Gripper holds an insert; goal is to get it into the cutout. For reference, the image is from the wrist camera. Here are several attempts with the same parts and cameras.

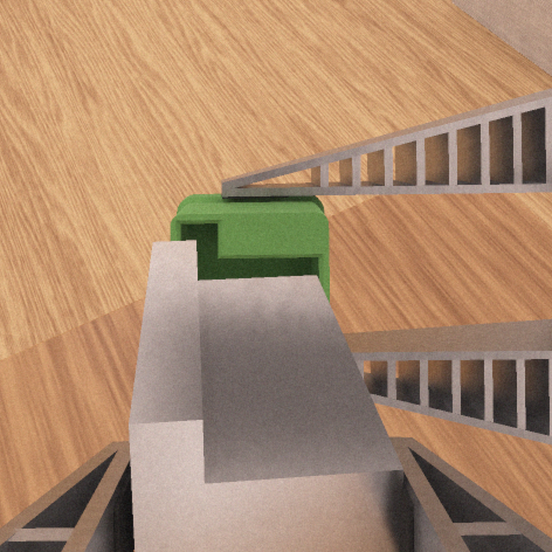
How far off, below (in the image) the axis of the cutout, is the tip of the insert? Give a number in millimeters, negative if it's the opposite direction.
-1.5
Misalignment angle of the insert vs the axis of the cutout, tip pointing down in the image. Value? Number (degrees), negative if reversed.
-12
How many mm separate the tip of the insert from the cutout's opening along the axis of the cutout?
Hard to tell from nearly end-on: probably 16 to 34 mm. A look from the side would help.

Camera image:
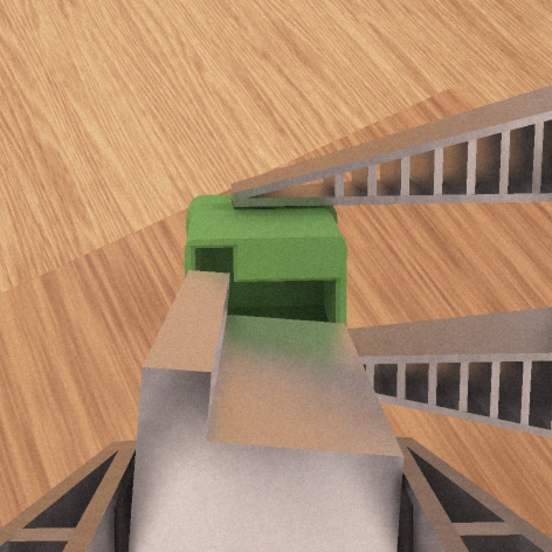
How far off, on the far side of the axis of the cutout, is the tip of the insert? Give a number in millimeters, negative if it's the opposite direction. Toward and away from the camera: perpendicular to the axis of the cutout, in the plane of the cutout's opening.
-1.0
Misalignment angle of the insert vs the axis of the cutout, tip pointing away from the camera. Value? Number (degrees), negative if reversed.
9
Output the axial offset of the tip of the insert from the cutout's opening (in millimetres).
22.4

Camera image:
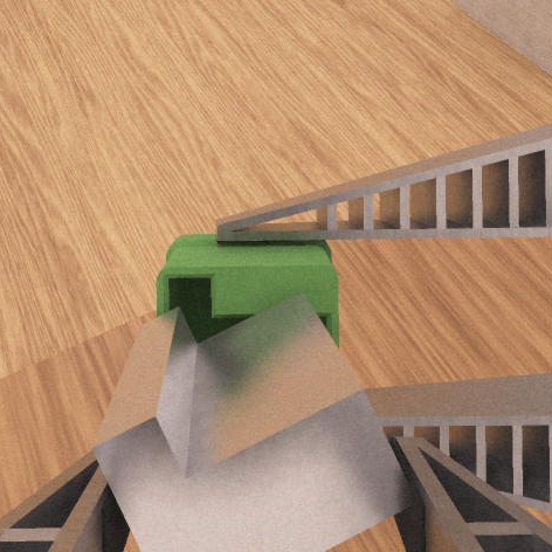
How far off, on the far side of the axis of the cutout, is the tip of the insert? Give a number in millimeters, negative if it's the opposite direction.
0.0
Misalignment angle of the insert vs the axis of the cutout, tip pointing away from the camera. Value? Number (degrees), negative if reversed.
2
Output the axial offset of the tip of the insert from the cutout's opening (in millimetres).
2.4

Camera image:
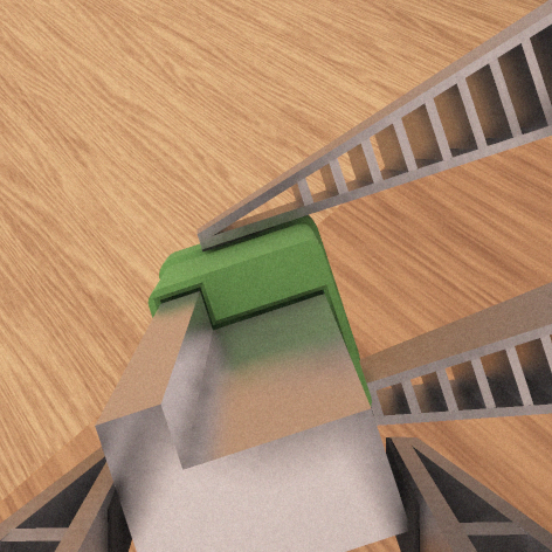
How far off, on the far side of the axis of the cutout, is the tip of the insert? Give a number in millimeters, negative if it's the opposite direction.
0.1
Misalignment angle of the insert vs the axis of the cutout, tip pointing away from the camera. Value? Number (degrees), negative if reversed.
0
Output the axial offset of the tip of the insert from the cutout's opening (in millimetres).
1.5

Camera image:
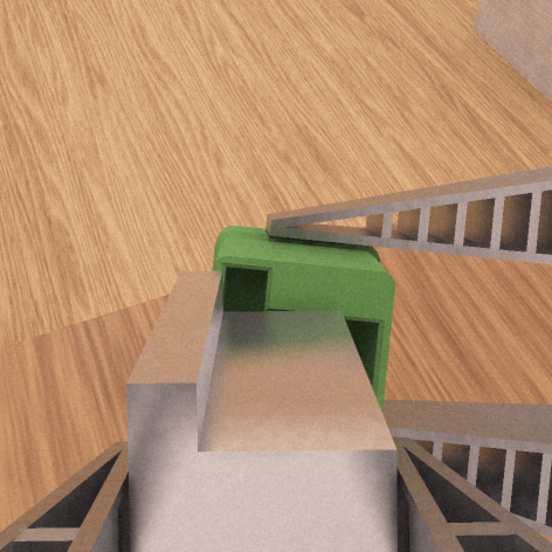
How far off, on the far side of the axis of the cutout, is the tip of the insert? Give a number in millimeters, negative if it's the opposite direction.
-2.6
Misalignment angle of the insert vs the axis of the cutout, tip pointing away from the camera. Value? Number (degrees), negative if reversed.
-2
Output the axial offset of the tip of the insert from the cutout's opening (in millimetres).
2.2

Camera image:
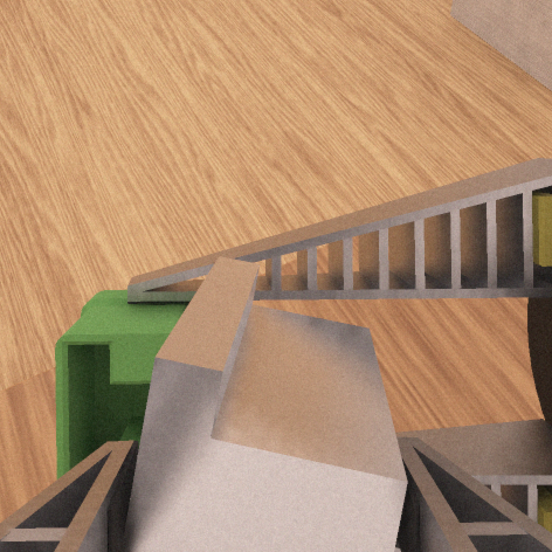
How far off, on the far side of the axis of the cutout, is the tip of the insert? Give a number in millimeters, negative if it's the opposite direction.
-23.1
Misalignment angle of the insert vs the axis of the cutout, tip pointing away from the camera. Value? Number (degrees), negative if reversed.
-3
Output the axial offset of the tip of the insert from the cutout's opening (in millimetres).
4.7

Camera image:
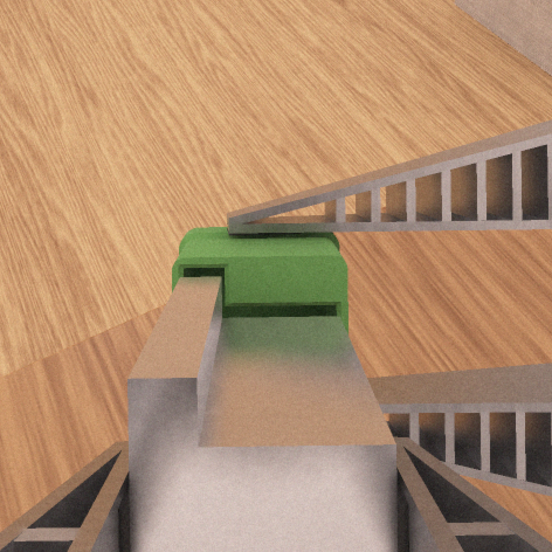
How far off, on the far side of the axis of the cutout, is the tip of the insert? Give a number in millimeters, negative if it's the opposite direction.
0.0
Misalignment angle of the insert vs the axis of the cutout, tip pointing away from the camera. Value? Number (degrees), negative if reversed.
0
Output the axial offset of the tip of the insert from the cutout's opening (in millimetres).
7.5

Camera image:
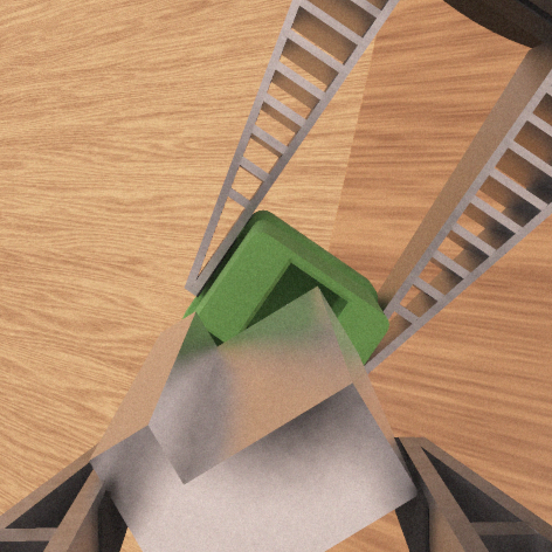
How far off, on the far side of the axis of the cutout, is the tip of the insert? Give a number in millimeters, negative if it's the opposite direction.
-1.7
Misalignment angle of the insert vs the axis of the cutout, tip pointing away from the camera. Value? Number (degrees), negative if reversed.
0
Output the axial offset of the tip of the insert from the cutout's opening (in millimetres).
18.6
